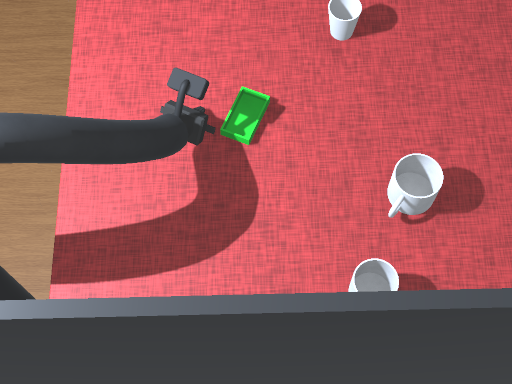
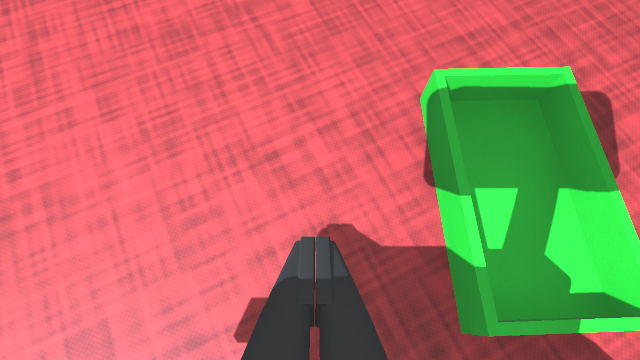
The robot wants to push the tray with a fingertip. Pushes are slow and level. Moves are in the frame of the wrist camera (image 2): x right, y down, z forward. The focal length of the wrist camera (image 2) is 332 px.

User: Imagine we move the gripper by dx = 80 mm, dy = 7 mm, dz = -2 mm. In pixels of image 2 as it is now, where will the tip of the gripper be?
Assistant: [532, 267]

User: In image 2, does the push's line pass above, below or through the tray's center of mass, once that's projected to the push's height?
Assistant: Below it

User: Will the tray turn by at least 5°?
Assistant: Yes

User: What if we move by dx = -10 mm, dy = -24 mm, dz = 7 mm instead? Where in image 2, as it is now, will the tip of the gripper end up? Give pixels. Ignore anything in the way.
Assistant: [290, 181]

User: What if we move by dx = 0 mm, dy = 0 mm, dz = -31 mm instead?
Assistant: [313, 270]

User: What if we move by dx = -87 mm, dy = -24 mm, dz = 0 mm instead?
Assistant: [82, 182]

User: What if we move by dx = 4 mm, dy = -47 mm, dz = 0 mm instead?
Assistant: [326, 122]

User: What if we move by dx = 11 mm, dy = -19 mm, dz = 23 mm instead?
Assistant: [341, 194]

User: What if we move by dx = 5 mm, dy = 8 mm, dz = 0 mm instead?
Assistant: [329, 269]
